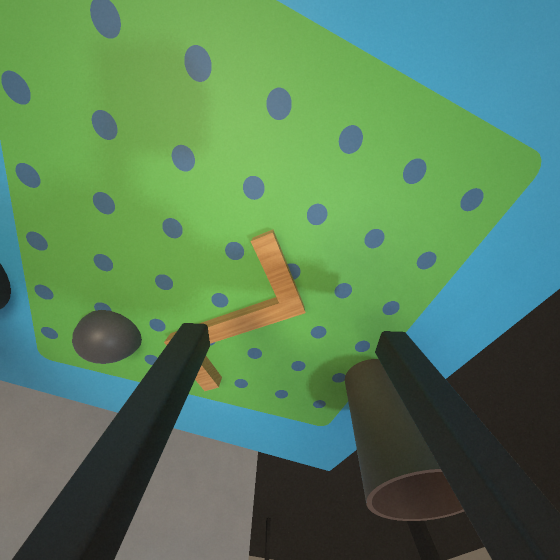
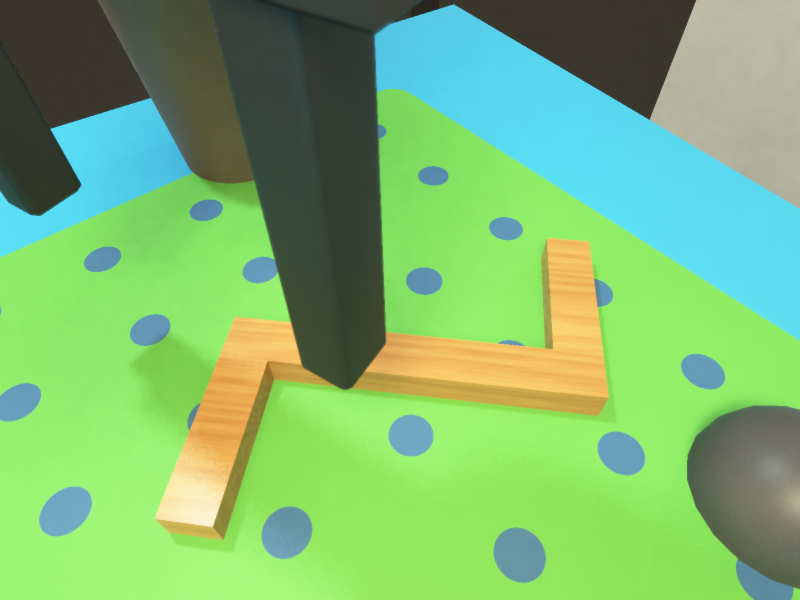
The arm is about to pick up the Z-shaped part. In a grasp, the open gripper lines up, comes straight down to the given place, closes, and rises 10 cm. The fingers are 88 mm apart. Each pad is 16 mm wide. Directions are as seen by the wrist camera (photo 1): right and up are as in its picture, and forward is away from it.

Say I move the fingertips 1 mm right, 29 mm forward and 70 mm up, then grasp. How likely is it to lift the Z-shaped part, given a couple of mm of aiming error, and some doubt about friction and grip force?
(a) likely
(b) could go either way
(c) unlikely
c
